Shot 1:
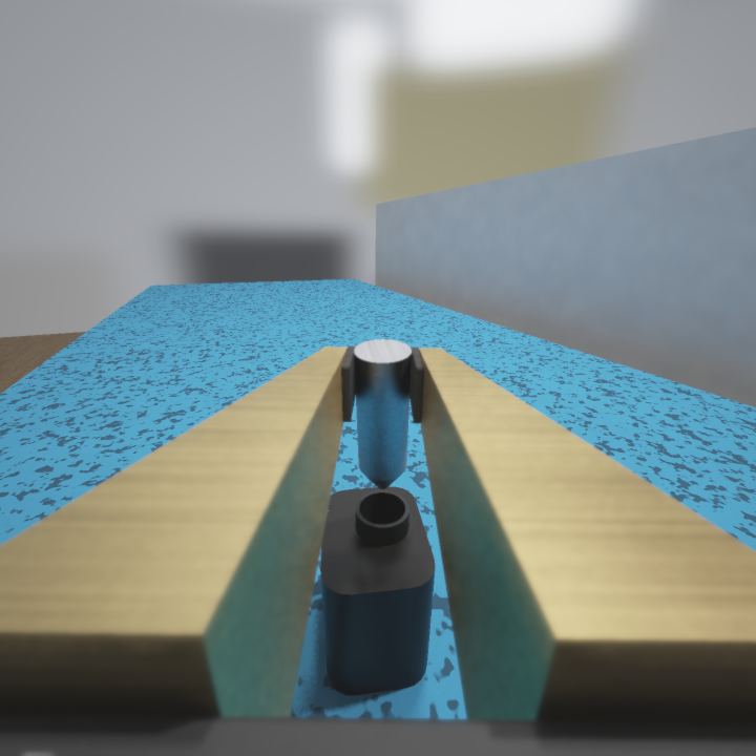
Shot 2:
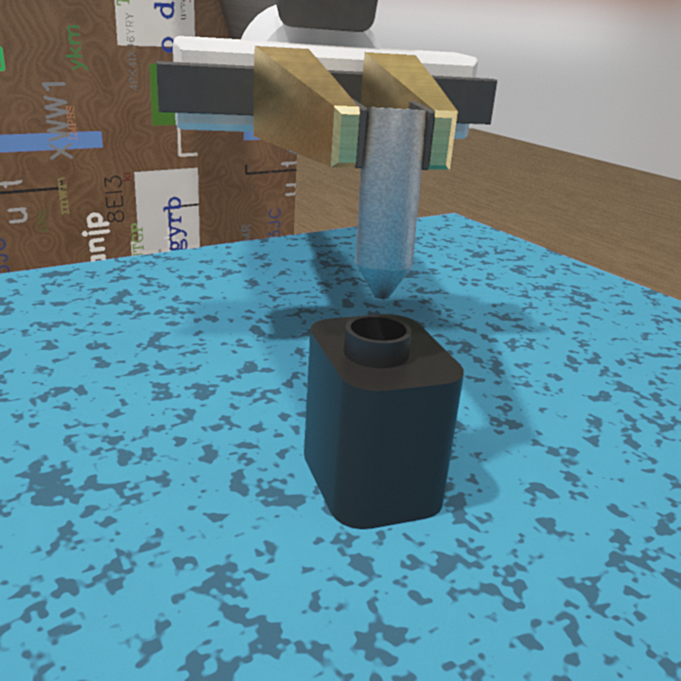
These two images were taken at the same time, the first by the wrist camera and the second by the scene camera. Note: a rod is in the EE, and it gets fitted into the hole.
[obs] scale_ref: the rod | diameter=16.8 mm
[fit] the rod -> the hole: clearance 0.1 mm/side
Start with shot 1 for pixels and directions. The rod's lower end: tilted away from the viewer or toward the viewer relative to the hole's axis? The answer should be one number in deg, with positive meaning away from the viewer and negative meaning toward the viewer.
7
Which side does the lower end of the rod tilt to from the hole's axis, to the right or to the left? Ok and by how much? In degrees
1 degree right
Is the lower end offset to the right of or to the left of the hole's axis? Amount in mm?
0 mm
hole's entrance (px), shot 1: (382, 507)
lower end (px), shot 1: (382, 484)
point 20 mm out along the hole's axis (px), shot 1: (383, 461)
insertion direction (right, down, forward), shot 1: [-0.01, 0.94, 0.35]
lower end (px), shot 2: (381, 297)
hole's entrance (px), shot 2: (378, 328)
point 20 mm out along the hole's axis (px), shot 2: (384, 265)
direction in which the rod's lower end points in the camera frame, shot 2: [-0.05, 0.95, 0.32]
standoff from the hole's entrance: 10 mm
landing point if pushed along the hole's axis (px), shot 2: (378, 328)
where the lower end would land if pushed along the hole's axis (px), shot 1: (382, 507)
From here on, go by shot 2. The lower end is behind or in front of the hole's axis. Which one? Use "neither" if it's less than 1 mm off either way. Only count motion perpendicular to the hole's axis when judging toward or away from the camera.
neither
